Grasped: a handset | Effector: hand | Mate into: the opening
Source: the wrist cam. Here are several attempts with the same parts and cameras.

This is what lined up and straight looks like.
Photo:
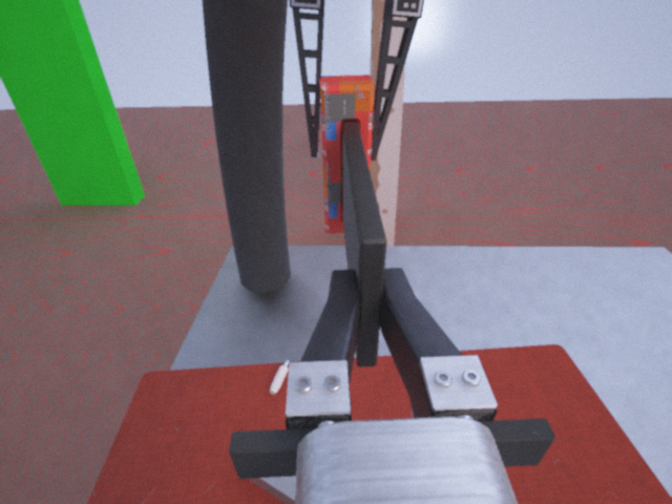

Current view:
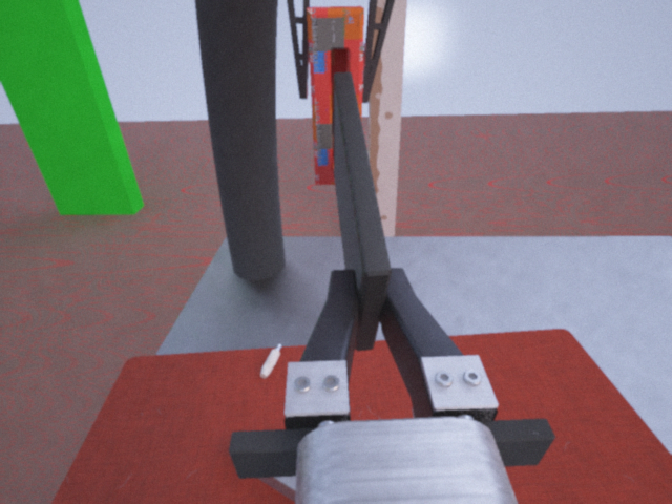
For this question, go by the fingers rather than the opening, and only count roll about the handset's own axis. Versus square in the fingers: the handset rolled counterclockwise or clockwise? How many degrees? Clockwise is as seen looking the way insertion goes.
clockwise, 1 degree
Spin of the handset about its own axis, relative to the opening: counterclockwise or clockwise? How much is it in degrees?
0 degrees

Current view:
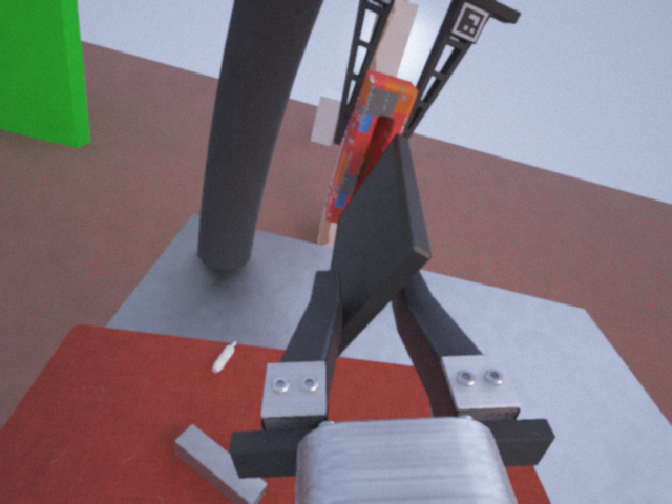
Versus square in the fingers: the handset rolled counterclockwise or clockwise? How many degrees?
clockwise, 31 degrees
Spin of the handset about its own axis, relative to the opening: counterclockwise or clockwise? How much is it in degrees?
clockwise, 15 degrees
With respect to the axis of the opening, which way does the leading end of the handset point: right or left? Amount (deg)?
right, 6 degrees

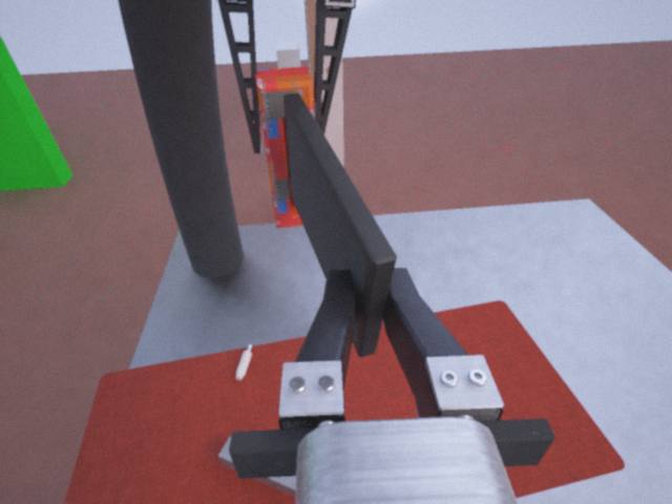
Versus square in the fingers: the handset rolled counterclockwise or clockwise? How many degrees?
clockwise, 2 degrees
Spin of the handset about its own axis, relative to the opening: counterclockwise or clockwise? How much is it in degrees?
0 degrees
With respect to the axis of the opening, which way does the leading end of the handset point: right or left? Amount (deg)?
left, 8 degrees
